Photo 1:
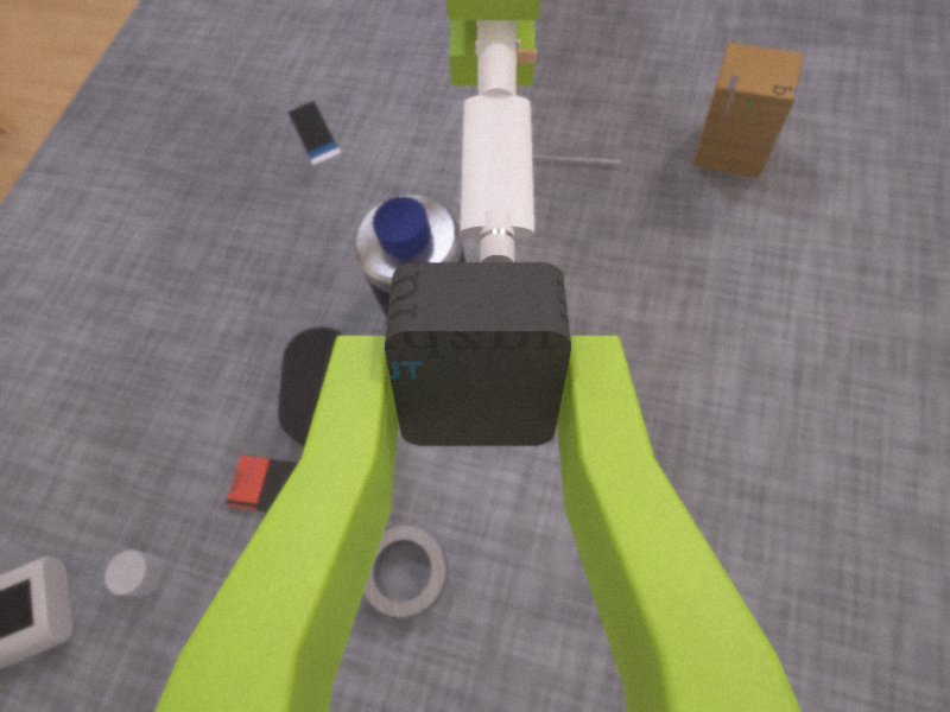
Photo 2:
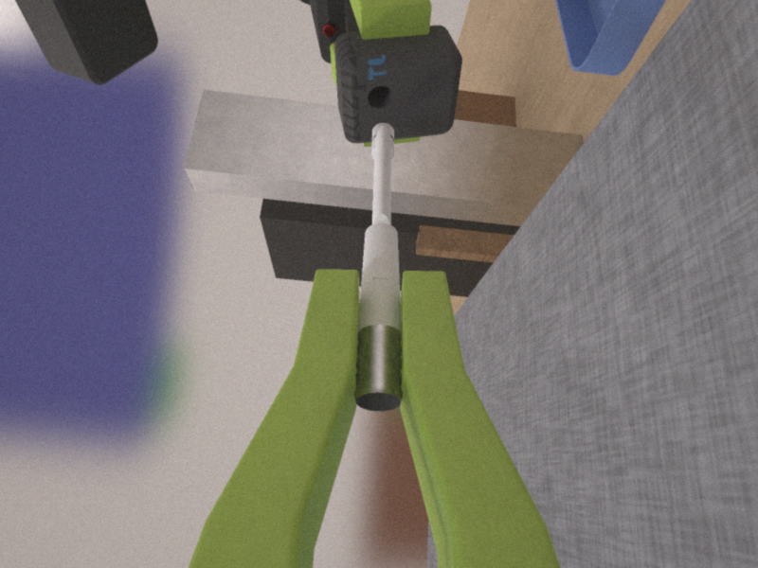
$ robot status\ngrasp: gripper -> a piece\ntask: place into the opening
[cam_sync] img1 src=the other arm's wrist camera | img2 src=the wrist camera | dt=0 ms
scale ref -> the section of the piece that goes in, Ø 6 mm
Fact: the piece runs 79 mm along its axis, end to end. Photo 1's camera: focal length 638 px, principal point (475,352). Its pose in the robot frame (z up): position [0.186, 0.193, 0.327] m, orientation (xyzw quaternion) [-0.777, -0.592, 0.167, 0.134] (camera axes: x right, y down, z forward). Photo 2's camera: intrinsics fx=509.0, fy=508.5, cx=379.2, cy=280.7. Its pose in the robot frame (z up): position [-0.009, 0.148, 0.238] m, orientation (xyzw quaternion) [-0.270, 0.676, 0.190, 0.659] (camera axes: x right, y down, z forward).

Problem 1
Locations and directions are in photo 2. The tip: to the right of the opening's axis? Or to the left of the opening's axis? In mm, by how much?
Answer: 2.0 mm left
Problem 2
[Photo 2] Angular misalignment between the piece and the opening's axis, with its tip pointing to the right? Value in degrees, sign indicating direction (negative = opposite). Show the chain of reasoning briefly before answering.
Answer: Tip at (383,131)
50 mm back along its center line: (380,274)
If it were straight, that would be at (426,270)
The difference has a component of 44.4 px to the left
At about 4.62 px/mm, that's 44.4 / 4.62 = 9.6 mm
Its back end leans asin(9.6 / 50) = 11° that way, so its tip points to the right
=> 11
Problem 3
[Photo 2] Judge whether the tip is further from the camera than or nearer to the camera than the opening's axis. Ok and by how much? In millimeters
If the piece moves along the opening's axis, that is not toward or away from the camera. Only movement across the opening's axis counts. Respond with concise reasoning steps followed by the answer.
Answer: Photo 2: tip at (383,131), opening at (380,97)
Photo 1: tip at (497,264), opening at (460,294)
Let g be the gap along the axis, d the offset away from photo 2's camera, and s the offset to the right in photo 2
s ≈ -2.0 mm
In photo 2 it looks 8.7 mm out along the axis: 0.56 g + 0.83 d + 0.01 s = 8.7
In photo 1 it looks 5.4 mm out along the axis: 0.74 g - 0.16 d - 0.65 s = 5.4
Solving: g = 6.8 mm, d = 5.9 mm
=> 5.9 mm further
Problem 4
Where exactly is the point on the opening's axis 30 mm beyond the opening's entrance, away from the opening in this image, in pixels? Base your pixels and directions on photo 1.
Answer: (463,180)
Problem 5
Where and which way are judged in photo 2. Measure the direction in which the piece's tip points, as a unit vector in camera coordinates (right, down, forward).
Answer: [0.02, -0.80, 0.61]
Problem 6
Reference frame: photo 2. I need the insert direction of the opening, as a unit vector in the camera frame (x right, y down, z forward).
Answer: [-0.18, -0.78, 0.60]
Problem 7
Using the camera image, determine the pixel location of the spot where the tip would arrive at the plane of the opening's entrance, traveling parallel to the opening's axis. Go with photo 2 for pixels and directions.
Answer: (378,117)
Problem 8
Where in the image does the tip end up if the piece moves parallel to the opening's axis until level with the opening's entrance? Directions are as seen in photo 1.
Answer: (498,293)
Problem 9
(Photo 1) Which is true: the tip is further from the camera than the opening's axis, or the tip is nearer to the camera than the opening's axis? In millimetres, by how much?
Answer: 0.3 mm nearer
